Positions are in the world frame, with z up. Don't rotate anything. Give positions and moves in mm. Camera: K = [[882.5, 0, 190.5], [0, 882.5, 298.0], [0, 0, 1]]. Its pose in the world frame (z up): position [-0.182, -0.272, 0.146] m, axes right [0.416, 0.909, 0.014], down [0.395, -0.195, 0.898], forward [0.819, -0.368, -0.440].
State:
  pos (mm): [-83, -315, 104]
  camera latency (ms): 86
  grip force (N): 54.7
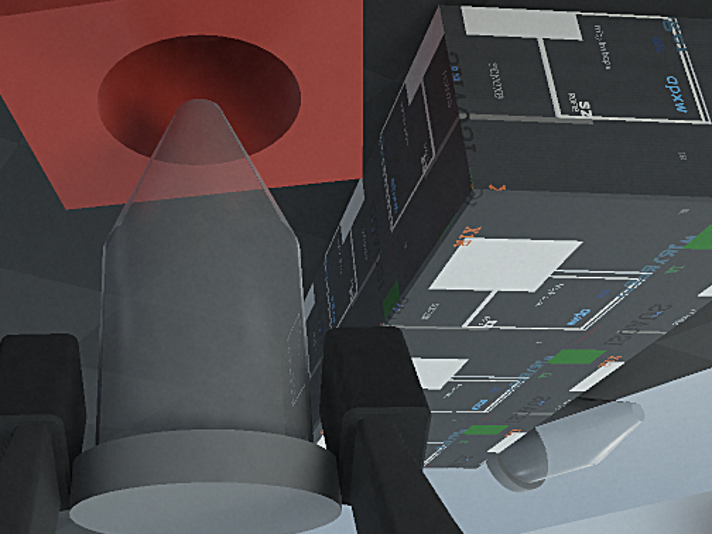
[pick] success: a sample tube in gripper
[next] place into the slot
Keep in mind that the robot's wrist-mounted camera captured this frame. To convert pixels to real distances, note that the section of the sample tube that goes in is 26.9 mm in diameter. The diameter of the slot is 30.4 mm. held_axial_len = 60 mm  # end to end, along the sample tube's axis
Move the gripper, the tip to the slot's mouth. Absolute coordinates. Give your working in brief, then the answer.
Now at [-83, -315, 104]
Move by [0, 0, -1]
x: -83 + 0 = -83
y: -315 + 0 = -315
z: 104 - 1 = 103
Answer: [-83, -315, 103]

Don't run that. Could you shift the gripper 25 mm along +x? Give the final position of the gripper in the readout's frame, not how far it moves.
[-58, -315, 104]
